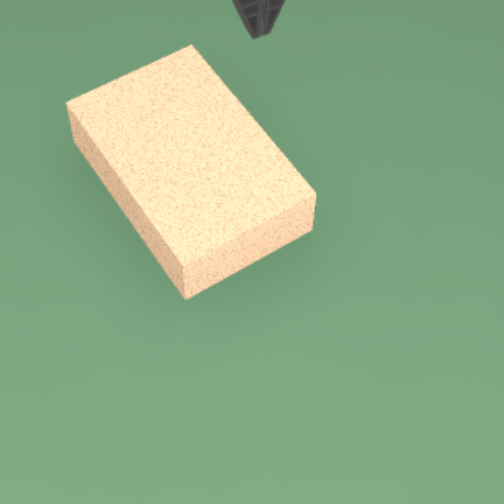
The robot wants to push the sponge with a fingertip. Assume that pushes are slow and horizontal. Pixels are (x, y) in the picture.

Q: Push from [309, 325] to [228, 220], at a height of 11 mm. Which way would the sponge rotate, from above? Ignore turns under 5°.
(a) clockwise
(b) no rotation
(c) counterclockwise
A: b
